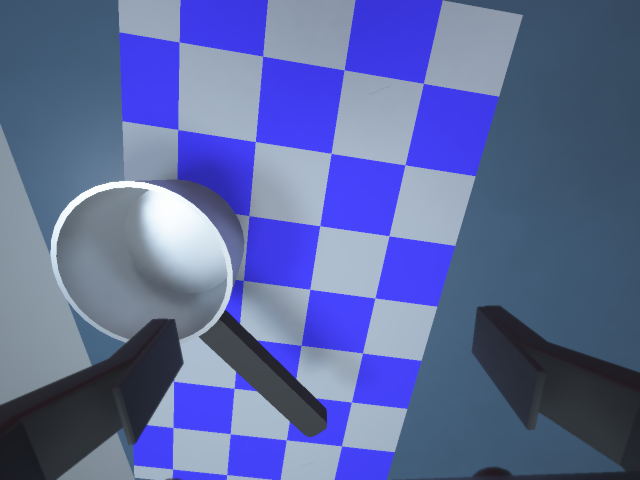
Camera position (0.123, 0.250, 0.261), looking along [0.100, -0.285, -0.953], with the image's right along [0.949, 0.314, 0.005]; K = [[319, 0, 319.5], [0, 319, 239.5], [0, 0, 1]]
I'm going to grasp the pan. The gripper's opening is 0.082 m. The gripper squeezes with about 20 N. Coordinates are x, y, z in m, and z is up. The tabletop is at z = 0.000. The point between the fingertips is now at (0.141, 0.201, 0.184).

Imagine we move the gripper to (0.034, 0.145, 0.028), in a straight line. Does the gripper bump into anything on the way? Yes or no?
Yes
